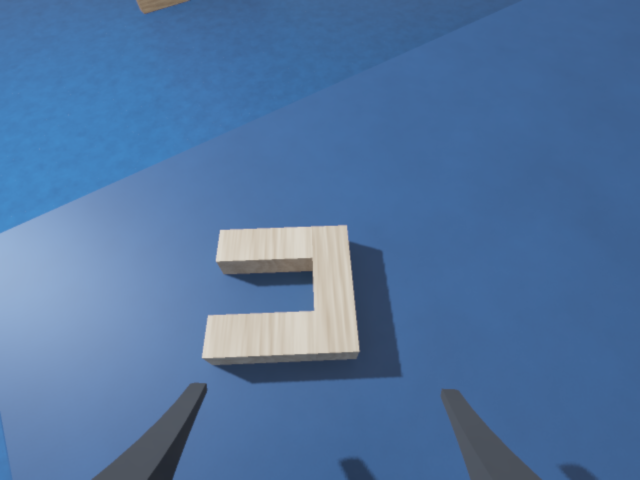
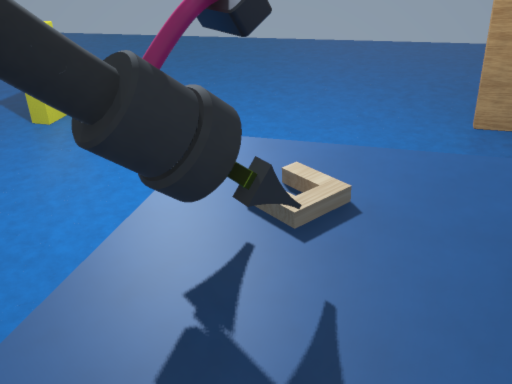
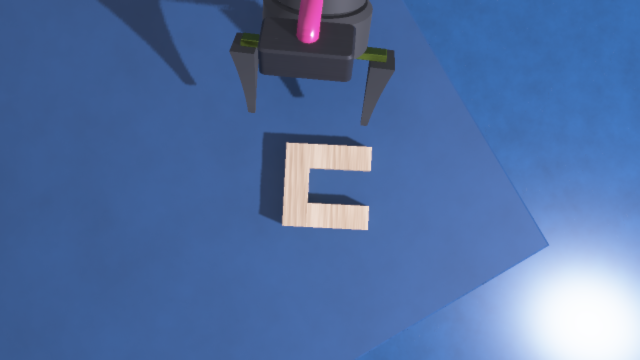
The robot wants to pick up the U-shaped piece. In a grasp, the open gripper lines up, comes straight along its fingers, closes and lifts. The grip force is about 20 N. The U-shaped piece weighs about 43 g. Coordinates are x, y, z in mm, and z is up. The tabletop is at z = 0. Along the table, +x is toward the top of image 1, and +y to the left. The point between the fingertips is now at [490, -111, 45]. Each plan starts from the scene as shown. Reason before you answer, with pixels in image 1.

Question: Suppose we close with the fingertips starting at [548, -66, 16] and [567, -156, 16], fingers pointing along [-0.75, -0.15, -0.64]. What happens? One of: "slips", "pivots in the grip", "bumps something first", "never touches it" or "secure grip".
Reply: Open fingertips: [243, 283] and [399, 254]
Their height above the table: 16 mm
Way in: clear.
The fingers overlap it by 5 mm from their tips.
Width at the pads: 22 mm
Once gripped, the pads press on it about 10° from head-on.
Weight: about 43 g
Center of mass: [292, 290]
The pads can hold that.
Answer: secure grip

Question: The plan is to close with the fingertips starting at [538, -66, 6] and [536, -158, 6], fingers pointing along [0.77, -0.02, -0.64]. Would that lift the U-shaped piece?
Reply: Open fingertips: [244, 307] and [405, 310]
Their height above the table: 6 mm
Way in: a finger hits the U-shaped piece at [226, 329].
Answer: No
